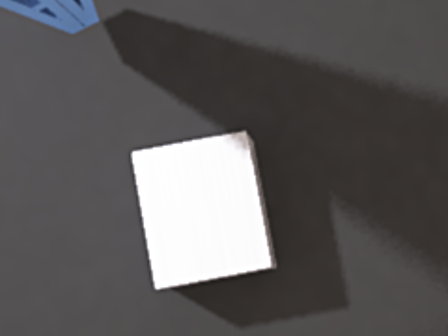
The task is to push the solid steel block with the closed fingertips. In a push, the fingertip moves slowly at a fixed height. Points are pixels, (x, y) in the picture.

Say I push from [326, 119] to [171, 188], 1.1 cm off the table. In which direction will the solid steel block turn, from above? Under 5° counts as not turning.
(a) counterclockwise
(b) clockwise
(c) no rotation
a
